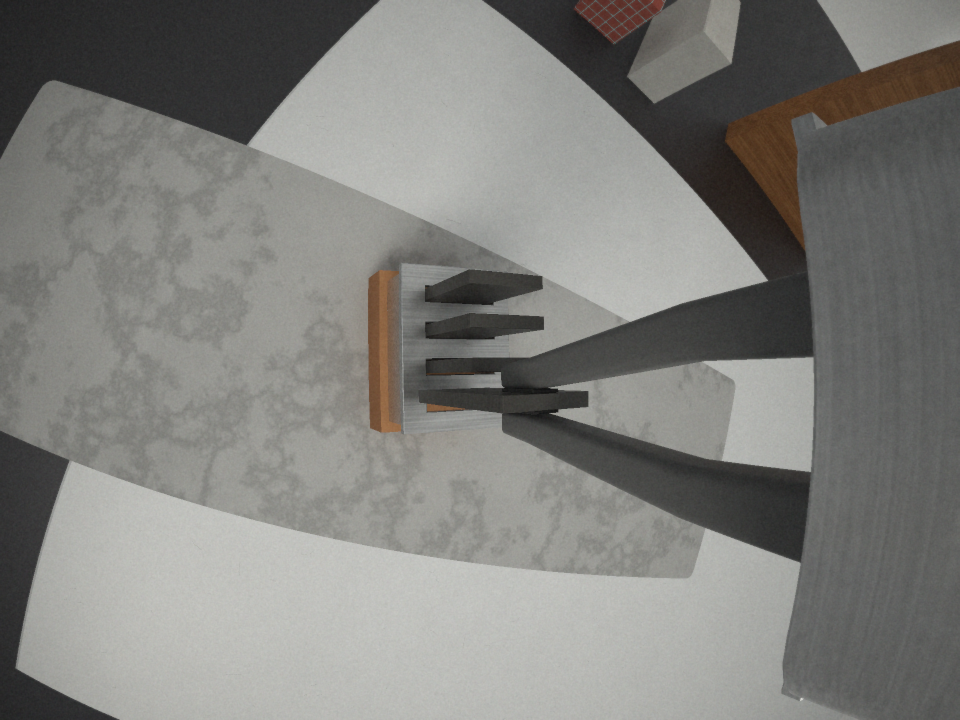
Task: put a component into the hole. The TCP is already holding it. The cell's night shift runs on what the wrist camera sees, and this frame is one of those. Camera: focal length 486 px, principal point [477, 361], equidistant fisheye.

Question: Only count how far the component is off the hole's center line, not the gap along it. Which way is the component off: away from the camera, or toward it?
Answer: toward
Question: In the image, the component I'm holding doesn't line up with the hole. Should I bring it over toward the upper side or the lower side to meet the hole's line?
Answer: lower
